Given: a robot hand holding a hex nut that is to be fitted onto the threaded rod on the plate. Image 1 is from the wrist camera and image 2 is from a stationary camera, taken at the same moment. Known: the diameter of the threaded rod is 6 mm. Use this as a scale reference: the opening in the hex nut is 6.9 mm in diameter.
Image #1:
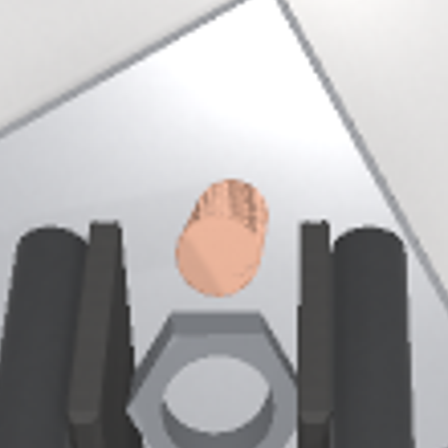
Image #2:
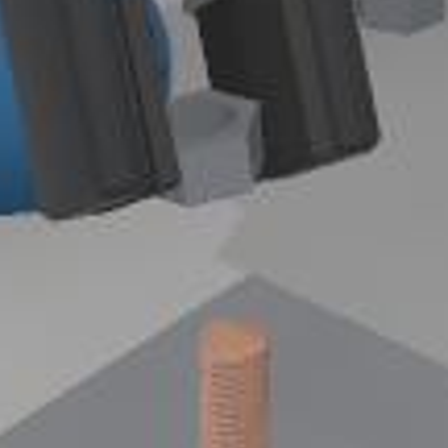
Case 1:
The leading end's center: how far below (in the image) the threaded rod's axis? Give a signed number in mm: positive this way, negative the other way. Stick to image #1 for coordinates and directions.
6.2
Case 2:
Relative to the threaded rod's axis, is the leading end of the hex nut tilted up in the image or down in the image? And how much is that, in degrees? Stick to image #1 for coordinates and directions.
up, 6 degrees
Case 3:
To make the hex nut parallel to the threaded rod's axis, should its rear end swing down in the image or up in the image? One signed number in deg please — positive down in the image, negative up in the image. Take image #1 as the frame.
-6
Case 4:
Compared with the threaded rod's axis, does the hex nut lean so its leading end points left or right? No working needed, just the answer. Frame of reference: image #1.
left
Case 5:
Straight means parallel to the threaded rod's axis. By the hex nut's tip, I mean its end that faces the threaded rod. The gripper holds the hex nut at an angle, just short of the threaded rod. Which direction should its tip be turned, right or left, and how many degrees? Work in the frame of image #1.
Right, 5 degrees
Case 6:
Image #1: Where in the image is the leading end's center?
(215, 382)
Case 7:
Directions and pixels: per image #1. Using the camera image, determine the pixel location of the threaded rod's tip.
(217, 256)
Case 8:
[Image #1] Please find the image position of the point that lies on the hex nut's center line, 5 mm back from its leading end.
(217, 409)
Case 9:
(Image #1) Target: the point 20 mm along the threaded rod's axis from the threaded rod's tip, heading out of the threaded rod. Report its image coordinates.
(198, 310)
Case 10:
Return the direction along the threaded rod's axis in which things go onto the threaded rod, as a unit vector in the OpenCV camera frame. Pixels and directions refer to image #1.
[0.00, -0.15, 0.99]
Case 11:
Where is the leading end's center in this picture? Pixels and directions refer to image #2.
(202, 176)
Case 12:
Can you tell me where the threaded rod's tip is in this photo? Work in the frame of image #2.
(234, 336)
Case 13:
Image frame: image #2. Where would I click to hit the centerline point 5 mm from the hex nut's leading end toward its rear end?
(193, 120)
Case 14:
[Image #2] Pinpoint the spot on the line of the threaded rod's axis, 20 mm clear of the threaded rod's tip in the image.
(233, 122)
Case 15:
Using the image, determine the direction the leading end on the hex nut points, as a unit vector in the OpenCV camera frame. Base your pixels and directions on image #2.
[0.09, 0.85, 0.51]
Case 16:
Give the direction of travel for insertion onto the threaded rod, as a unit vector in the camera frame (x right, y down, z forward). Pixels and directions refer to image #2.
[-0.03, 0.82, 0.57]
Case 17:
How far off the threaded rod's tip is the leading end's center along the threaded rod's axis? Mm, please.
11.7 mm
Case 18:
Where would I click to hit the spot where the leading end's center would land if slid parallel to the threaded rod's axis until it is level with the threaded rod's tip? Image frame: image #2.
(203, 297)
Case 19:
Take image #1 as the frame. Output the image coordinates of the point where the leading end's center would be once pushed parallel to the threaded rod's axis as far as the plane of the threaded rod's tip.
(224, 344)
